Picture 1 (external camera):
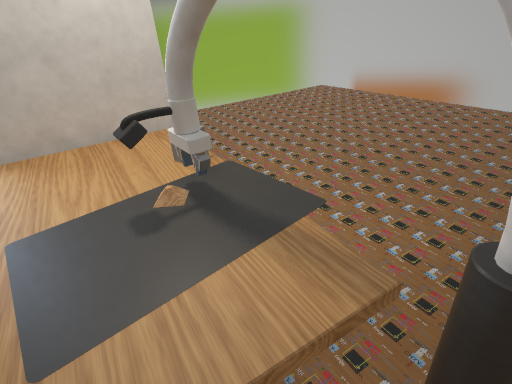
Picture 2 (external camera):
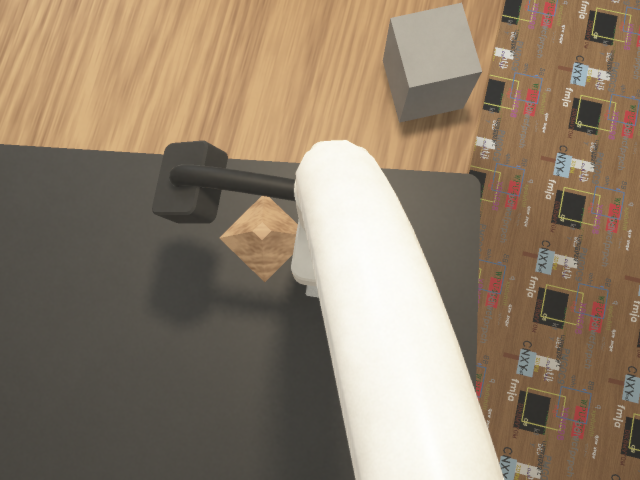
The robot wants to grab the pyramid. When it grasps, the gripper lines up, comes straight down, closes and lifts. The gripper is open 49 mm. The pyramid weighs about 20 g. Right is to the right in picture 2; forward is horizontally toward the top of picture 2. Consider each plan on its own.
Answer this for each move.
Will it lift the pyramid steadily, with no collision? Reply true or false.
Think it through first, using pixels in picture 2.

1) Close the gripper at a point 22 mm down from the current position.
Open fingertips: (326, 267) and (334, 210)
Their height above the table: 19 mm
Way in: clear.
Between the pads: nothing. They close 33 mm to the side of it.
Answer: false

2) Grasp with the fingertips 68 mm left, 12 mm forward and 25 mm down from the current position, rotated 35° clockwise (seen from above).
Open fingertips: (229, 246) and (270, 205)
Their height above the table: 16 mm
Way in: clear.
The fingers overlap it by 10 mm from their tips.
They meet a corner or a slope.
That's too steep for friction to hold.
Answer: false
